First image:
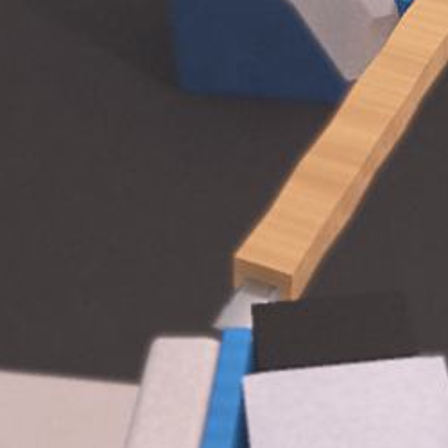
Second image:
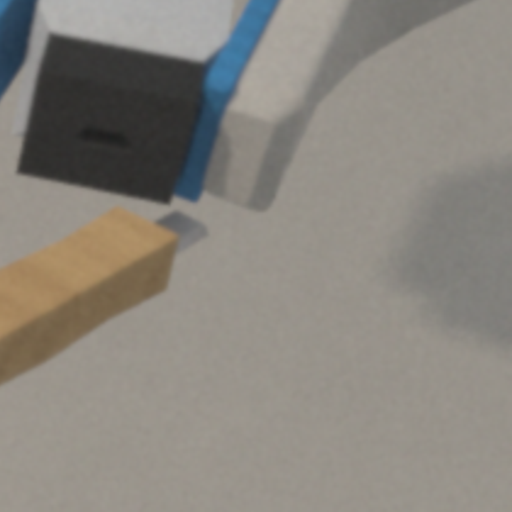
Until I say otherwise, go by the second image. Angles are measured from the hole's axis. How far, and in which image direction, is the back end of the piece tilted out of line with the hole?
31° to the left
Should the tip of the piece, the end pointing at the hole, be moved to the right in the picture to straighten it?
No
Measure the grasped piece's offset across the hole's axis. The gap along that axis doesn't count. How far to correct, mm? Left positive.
8 mm
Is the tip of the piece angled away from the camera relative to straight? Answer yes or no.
yes
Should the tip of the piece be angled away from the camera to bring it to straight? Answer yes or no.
no
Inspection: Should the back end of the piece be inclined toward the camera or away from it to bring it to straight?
The back end should be inclined 3° away from the camera.
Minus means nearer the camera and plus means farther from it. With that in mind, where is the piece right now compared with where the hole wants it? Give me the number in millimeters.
+4 mm
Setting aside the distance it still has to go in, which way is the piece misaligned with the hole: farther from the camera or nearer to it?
Farther
